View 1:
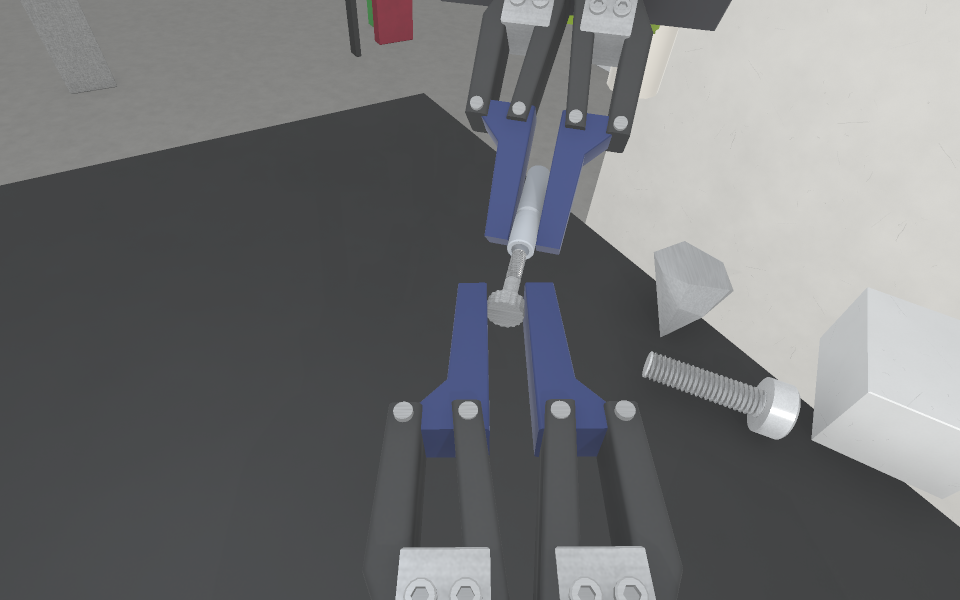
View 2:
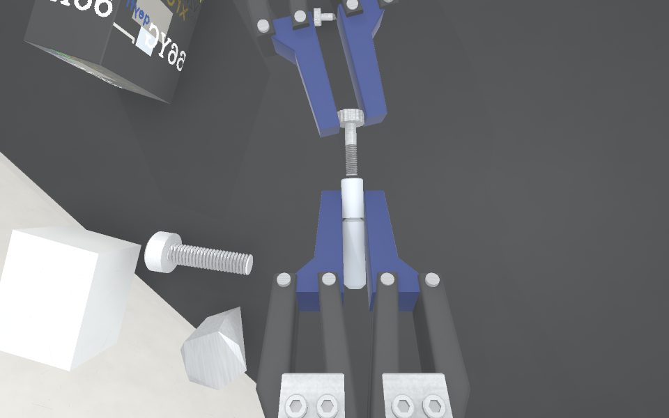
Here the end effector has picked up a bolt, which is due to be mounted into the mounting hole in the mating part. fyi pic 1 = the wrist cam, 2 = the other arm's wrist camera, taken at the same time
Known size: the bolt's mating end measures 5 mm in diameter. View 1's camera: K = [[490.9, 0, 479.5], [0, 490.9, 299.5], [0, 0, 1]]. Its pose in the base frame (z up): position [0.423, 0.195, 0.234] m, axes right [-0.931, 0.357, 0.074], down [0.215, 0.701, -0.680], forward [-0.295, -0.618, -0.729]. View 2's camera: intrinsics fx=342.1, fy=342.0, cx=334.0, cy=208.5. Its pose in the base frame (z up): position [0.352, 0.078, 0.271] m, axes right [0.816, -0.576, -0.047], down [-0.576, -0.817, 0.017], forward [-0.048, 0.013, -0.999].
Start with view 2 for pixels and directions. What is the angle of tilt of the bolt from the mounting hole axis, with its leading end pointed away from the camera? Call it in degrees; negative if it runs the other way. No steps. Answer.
0
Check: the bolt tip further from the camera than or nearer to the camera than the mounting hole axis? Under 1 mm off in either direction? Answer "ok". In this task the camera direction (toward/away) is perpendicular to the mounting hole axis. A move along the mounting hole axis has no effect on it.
ok
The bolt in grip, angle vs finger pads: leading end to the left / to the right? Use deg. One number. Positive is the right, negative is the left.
-13
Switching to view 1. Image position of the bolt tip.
(519,254)
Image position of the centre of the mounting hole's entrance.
(520,250)
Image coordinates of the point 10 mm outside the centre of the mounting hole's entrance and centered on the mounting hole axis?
(515,271)
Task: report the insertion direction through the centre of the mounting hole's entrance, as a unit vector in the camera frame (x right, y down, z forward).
[0.22, -0.74, 0.64]
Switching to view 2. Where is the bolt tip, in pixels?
(351,175)
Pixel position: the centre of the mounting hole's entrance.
(351,179)
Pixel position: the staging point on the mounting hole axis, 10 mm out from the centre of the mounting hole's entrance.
(351,155)
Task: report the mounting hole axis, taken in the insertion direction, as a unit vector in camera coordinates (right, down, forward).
[0.03, 1.00, -0.04]
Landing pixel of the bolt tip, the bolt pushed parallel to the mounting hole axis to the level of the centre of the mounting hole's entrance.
(351,179)
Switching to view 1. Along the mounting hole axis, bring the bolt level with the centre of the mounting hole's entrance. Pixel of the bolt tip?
(520,250)
